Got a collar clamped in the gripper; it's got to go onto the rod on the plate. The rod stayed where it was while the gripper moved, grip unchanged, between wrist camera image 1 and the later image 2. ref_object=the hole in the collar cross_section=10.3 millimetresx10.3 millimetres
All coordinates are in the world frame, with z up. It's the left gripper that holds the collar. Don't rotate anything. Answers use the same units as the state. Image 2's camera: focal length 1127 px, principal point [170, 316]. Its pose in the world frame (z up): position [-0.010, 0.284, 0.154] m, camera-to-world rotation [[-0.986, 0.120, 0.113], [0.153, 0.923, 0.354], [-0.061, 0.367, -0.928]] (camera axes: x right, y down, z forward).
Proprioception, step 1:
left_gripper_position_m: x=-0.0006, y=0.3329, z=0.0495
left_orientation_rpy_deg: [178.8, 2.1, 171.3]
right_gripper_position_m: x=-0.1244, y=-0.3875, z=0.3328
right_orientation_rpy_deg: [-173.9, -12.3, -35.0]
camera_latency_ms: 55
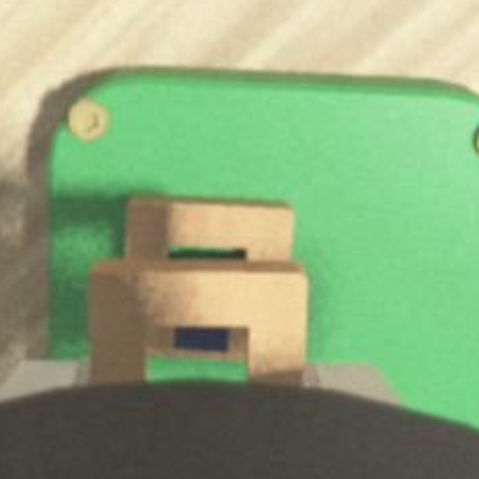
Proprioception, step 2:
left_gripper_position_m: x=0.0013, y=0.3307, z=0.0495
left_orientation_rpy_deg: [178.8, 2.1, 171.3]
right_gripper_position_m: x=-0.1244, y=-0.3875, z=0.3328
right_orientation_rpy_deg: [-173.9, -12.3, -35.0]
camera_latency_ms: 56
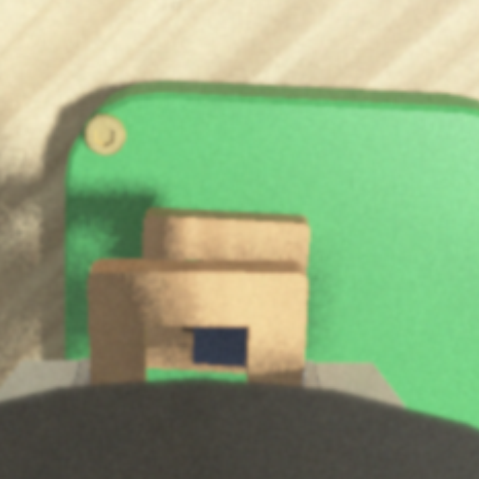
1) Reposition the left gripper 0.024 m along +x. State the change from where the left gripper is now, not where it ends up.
x=0.0240, y=0.0000, z=0.0000
